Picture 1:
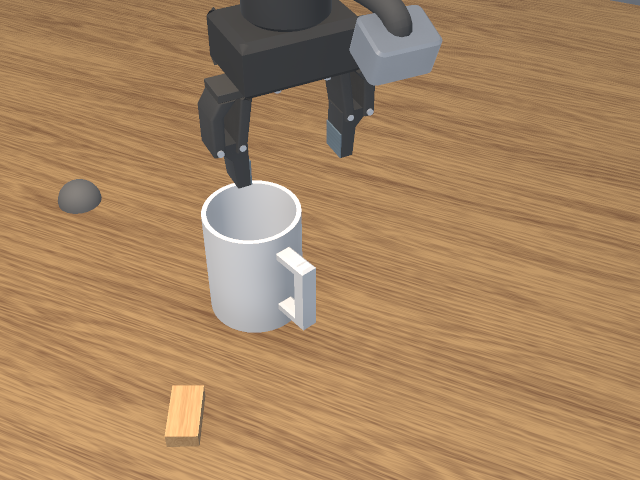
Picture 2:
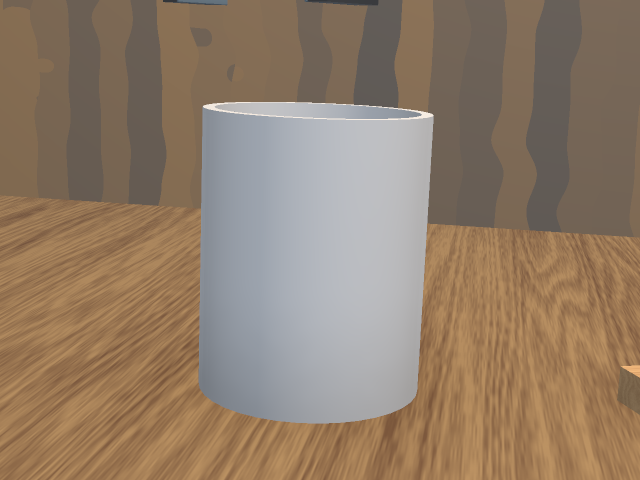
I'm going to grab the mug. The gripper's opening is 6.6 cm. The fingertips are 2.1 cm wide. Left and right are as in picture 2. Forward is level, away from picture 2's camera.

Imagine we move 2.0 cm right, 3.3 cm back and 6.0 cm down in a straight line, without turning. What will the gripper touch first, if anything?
The mug
